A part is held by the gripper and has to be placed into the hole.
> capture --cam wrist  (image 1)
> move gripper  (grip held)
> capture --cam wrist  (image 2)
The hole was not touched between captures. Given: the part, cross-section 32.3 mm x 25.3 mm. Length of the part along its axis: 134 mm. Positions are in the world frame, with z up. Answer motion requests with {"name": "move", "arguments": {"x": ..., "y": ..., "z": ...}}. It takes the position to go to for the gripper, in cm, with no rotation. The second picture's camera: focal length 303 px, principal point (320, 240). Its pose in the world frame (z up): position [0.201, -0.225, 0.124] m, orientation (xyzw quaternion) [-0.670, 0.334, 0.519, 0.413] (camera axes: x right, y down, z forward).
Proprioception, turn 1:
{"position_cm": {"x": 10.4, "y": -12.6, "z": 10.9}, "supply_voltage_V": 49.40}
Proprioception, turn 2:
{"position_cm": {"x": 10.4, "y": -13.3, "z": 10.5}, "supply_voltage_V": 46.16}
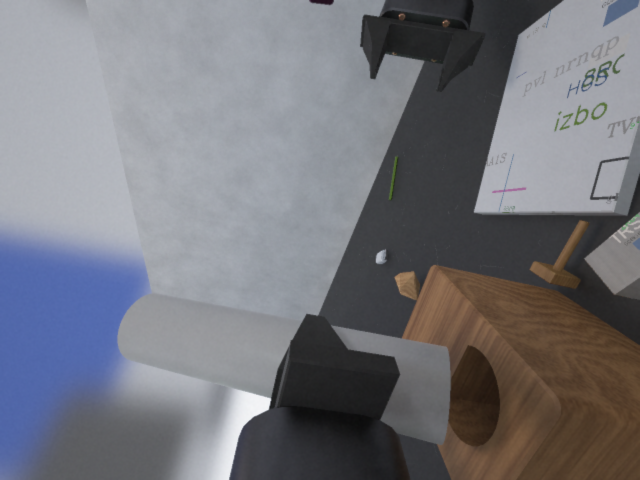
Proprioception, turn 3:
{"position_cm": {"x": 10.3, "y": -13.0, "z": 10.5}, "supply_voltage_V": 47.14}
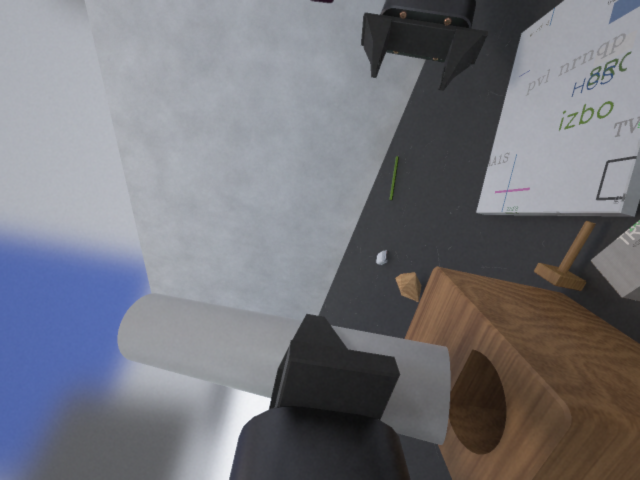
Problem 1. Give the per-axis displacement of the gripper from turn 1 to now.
{"x": -0.1, "y": -0.4, "z": -0.4}

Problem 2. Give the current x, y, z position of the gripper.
{"x": 10.3, "y": -13.0, "z": 10.5}

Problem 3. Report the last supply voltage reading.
47.14 V

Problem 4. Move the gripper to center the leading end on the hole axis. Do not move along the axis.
{"name": "move", "arguments": {"x": 10.4, "y": -13.1, "z": 10.5}}
